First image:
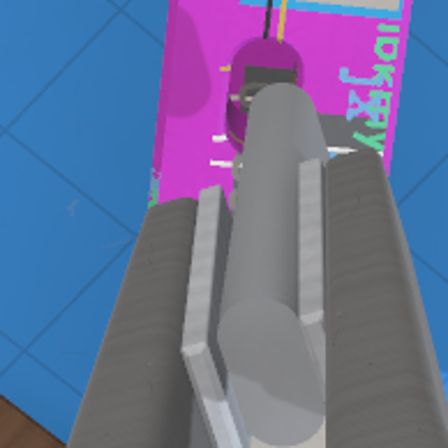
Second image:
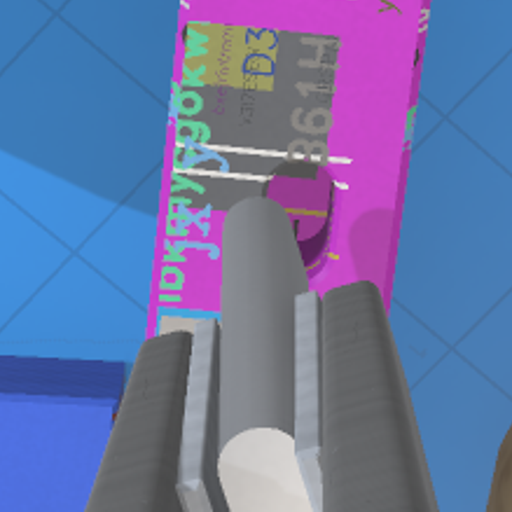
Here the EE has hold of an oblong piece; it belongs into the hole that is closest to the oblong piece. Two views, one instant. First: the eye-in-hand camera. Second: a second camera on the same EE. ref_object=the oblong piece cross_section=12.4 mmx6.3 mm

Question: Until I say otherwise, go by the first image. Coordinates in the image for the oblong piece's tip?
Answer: (291, 142)
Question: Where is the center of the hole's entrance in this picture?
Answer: (261, 101)
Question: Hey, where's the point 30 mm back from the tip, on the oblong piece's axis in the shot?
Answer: (277, 308)
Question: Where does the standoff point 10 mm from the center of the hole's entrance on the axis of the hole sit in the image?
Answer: (258, 146)
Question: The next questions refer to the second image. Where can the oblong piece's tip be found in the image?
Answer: (266, 256)
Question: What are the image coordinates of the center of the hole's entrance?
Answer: (298, 224)
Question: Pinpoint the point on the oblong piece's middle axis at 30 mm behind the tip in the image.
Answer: (271, 434)
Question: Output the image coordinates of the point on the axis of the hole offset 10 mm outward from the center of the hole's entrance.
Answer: (298, 270)
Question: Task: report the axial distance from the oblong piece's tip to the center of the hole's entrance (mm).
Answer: 8 mm
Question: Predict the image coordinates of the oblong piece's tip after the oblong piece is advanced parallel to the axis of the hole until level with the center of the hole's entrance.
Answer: (267, 220)
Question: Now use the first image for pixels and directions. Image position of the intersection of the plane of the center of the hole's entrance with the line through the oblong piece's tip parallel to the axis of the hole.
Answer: (291, 105)
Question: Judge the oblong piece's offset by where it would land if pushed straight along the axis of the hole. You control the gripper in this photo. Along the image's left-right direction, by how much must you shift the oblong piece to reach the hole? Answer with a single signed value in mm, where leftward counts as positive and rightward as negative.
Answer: +3 mm
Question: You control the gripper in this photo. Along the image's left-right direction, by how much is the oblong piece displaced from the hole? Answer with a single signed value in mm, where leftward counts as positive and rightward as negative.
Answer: -3 mm
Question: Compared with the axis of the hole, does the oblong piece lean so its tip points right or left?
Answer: right
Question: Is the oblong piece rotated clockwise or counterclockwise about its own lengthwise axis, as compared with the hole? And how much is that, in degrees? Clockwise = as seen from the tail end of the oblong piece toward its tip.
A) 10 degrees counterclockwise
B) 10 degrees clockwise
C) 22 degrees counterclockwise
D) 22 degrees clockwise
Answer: C
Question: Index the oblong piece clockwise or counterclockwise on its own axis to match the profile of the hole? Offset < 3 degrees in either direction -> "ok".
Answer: clockwise
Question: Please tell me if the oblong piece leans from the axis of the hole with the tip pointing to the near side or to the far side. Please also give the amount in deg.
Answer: far side, 1 degree
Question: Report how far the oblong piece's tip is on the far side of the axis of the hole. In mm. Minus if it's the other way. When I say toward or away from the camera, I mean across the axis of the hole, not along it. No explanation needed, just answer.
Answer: 0
